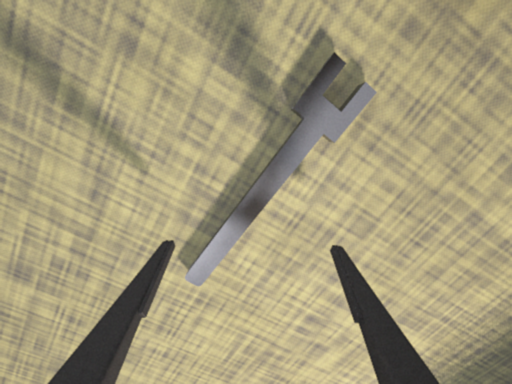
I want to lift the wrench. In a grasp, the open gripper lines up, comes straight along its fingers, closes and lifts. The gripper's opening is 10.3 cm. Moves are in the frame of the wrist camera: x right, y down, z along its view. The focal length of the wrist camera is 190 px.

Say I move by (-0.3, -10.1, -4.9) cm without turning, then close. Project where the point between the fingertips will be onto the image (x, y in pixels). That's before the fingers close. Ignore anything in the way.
(242, 28)

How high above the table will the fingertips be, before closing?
4.4 cm

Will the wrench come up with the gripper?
No
